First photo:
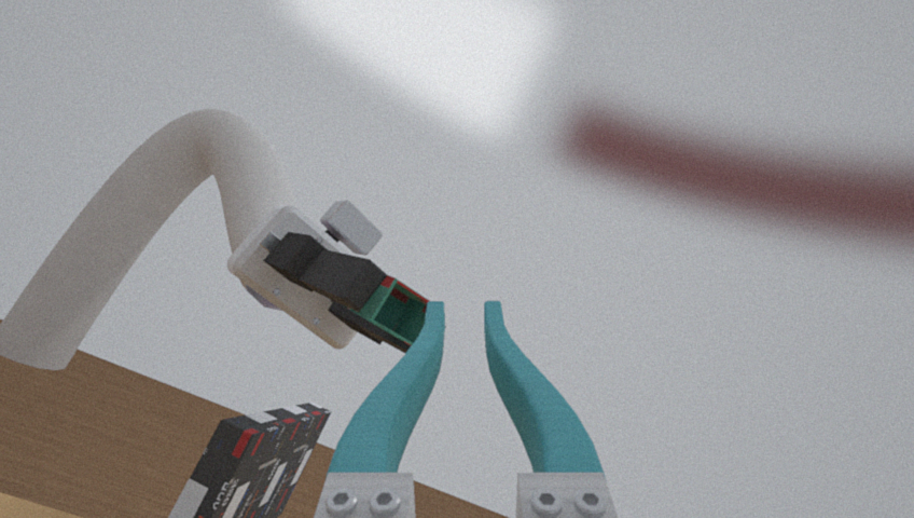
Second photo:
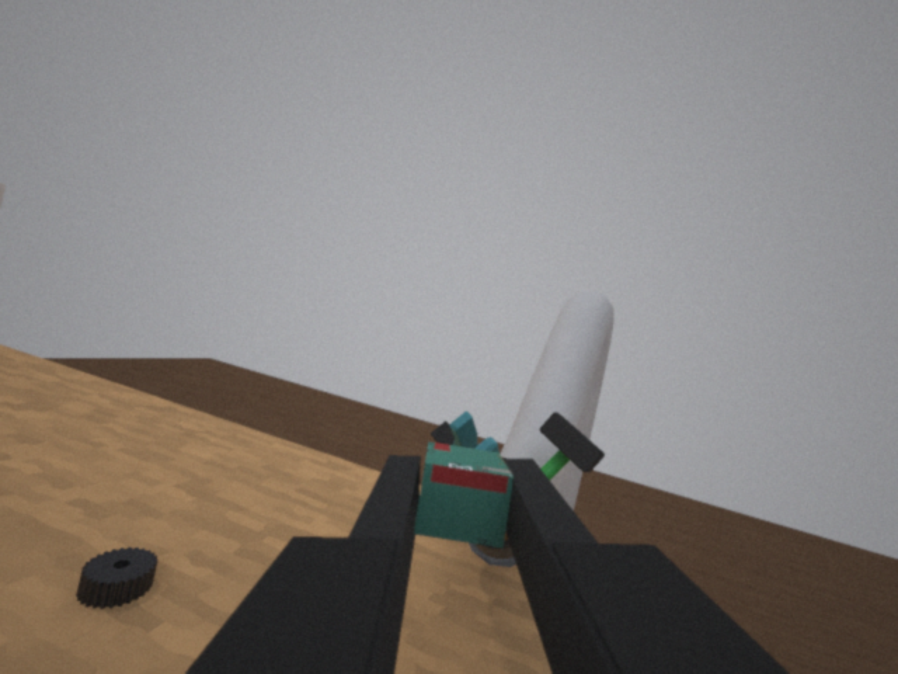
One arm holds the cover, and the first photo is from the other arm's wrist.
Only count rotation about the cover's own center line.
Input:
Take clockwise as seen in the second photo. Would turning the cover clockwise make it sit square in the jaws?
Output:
No
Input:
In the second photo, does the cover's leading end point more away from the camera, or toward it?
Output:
Away
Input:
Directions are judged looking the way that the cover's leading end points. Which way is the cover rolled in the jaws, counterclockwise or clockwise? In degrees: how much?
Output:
Clockwise, 7°
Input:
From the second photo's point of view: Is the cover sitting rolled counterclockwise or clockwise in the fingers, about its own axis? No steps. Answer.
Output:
Clockwise
